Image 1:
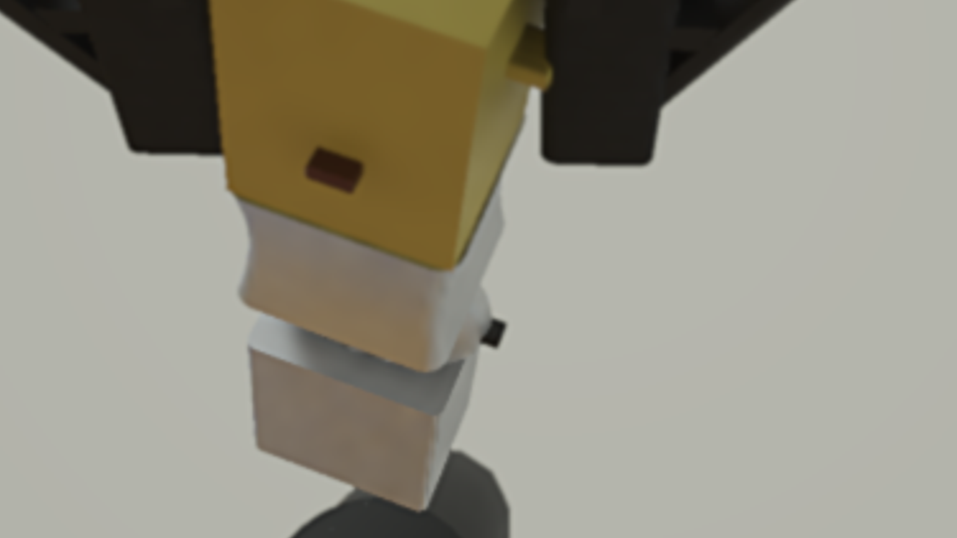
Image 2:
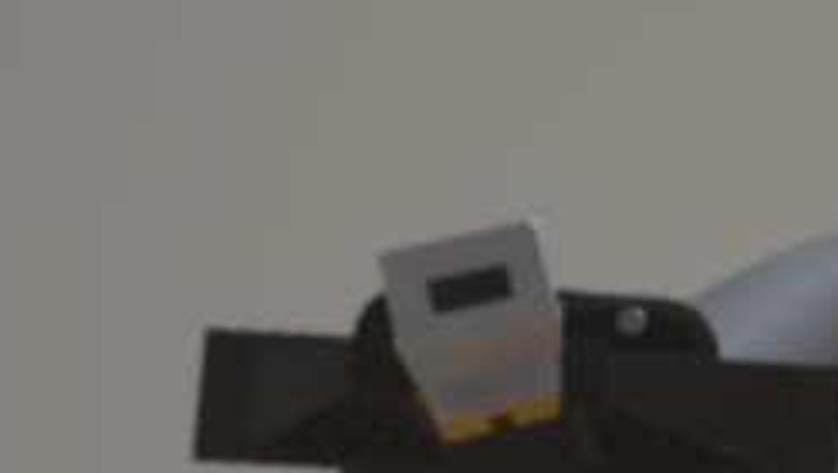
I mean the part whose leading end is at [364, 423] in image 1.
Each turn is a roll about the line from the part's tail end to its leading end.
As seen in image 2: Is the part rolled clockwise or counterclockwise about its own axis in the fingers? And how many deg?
Counterclockwise, 18.0 degrees

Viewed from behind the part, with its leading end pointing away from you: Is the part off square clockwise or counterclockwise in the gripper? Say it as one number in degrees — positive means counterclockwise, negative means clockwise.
-18.0
